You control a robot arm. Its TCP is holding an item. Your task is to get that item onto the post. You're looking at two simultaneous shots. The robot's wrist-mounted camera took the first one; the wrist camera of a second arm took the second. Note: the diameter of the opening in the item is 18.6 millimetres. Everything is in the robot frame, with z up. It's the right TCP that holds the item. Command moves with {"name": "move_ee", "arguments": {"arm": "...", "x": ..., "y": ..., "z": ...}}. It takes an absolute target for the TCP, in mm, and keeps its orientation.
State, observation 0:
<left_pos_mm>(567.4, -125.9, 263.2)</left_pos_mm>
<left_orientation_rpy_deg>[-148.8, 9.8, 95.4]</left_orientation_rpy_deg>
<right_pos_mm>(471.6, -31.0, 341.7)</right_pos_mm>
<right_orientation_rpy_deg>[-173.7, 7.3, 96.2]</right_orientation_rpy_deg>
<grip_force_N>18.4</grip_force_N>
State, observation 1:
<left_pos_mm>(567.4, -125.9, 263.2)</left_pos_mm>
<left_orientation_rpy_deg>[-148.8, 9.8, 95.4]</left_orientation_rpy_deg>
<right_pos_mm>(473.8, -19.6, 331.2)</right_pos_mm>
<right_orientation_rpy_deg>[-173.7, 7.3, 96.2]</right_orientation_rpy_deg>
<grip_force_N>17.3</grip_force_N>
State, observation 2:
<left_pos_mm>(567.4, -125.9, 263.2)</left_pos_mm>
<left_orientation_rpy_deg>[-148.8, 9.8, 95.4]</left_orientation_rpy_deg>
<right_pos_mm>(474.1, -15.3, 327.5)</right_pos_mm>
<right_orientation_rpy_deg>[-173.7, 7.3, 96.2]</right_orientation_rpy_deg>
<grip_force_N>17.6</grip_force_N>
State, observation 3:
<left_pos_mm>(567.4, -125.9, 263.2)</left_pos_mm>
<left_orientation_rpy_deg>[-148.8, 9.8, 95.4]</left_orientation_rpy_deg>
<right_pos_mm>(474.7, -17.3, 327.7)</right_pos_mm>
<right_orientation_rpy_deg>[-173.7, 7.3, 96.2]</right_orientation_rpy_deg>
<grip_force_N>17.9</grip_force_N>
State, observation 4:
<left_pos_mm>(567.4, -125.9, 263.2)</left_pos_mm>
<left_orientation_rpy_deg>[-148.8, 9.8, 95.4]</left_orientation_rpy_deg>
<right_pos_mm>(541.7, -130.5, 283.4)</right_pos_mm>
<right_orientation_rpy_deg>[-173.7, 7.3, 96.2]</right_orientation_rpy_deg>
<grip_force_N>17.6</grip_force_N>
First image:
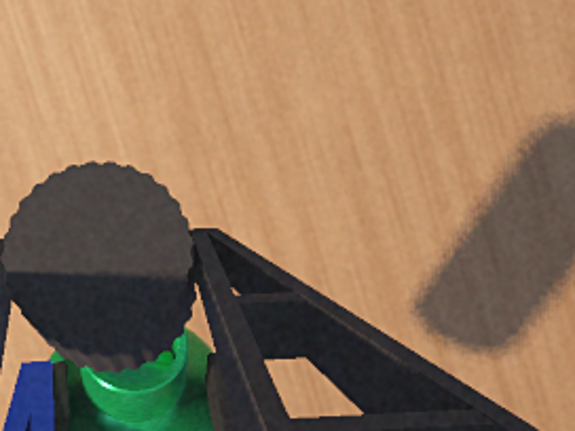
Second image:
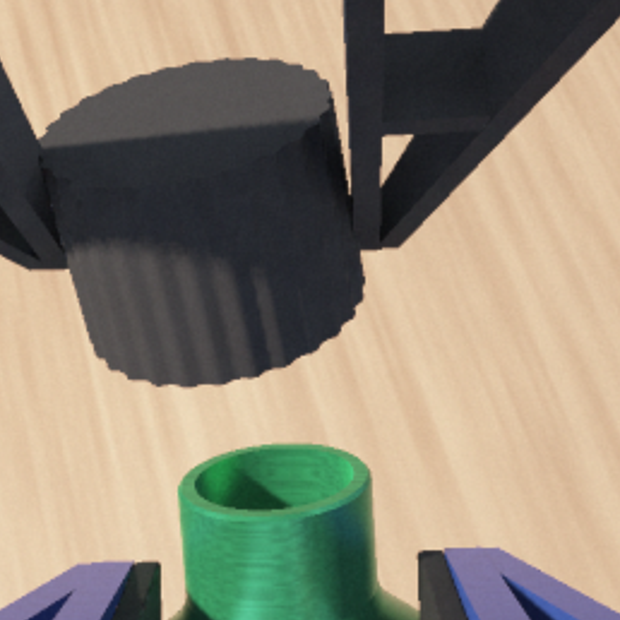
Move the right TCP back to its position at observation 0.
{"name": "move_ee", "arguments": {"arm": "right", "x": 471.6, "y": -31.0, "z": 341.7}}
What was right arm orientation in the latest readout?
[-173.7, 7.3, 96.2]
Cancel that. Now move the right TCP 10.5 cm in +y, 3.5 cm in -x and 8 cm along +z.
{"name": "move_ee", "arguments": {"arm": "right", "x": 506.7, "y": -25.5, "z": 363.4}}
